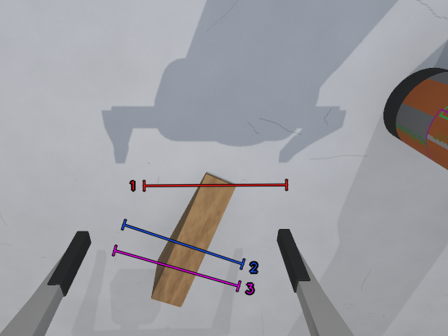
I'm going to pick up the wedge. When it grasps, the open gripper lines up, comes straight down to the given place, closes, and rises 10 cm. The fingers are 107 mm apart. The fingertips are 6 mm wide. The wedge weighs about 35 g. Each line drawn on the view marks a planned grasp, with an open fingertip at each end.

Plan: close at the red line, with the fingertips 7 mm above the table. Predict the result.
A finger catches its edge, and pushes it aside.
